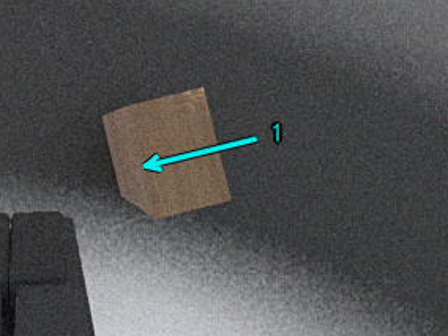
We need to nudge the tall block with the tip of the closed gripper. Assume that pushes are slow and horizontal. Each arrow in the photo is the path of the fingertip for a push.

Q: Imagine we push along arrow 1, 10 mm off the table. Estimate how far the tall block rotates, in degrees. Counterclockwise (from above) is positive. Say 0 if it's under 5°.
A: -37
